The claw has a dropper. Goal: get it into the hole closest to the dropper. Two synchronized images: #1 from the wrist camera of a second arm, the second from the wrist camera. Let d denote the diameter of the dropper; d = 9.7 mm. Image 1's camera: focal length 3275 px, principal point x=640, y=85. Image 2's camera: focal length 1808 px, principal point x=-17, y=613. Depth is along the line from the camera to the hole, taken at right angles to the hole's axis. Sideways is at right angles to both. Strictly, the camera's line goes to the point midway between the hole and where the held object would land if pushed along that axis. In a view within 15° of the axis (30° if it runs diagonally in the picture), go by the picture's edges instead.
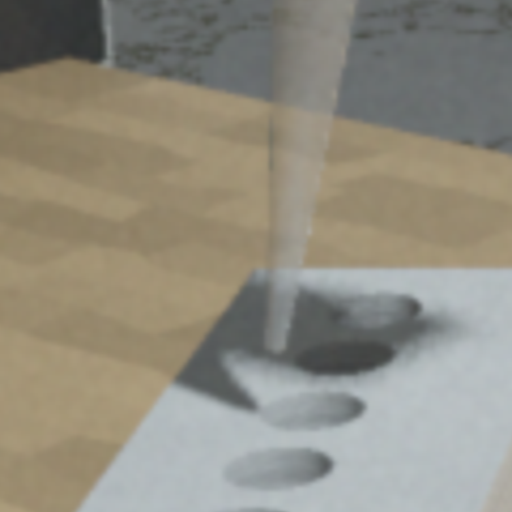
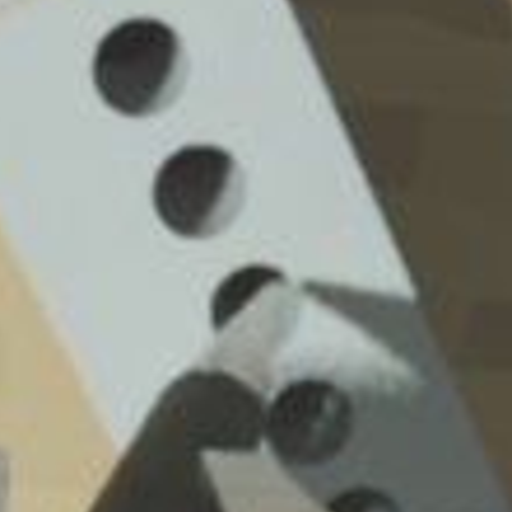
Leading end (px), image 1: x=275, y=346
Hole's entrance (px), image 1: x=313, y=410
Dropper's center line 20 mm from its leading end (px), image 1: x=295, y=164
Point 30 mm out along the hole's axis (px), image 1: x=291, y=123
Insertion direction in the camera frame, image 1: [0.04, 0.96, 0.27]
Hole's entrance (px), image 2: x=255, y=310
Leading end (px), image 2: x=273, y=292
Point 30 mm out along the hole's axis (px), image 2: x=290, y=384
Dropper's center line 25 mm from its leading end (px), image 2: x=245, y=349
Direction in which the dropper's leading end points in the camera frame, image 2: [0.25, -0.38, 0.89]
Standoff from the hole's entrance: 8.0 mm
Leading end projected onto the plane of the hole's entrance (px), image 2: x=264, y=275
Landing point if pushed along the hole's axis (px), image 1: x=280, y=422

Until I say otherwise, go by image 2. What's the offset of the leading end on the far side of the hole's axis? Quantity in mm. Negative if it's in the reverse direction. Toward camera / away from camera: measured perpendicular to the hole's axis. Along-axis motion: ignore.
-3.0

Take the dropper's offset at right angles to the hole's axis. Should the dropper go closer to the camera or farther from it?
Farther

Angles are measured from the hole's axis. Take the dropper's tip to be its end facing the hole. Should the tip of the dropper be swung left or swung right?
It should be swung left.

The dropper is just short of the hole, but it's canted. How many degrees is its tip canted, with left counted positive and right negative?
-11°

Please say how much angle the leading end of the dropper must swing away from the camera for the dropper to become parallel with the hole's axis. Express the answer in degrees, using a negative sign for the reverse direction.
-7

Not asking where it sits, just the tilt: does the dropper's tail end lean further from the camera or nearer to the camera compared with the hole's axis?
Nearer

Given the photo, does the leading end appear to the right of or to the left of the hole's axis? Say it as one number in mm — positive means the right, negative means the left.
2.6

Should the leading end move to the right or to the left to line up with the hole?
Left

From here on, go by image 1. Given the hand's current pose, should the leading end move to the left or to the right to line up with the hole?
Right

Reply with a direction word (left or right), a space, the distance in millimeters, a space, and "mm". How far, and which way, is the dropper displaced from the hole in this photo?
left 3.3 mm
